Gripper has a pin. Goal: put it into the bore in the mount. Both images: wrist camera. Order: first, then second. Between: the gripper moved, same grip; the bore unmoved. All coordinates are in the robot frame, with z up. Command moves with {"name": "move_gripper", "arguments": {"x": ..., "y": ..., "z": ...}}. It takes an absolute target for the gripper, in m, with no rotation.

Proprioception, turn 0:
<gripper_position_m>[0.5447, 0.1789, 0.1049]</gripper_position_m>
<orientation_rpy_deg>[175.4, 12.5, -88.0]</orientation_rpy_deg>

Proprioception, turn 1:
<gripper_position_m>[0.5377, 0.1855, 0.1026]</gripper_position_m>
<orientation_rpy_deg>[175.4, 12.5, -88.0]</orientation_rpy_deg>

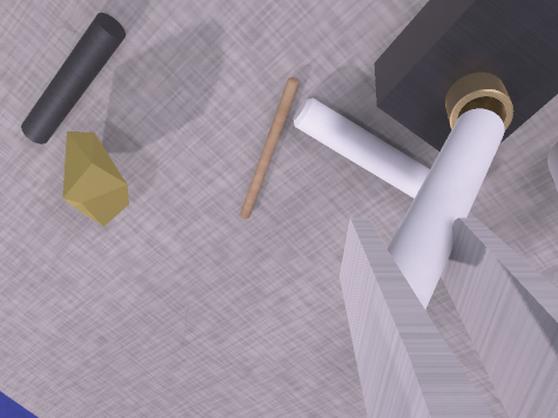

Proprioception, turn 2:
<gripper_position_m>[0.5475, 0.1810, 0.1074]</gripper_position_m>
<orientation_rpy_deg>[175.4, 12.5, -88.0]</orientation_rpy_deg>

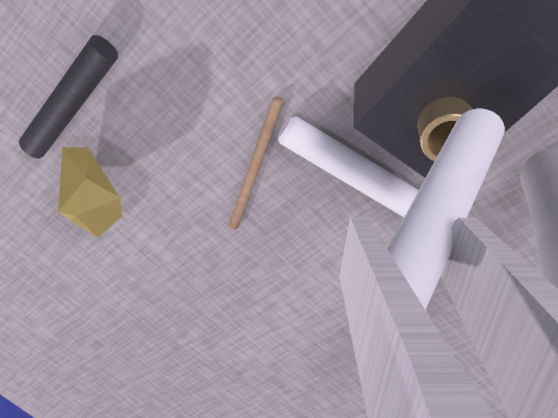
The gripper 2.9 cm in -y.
{"name": "move_gripper", "arguments": {"x": 0.5475, "y": 0.1520, "z": 0.1074}}
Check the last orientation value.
[175.4, 12.5, -88.0]
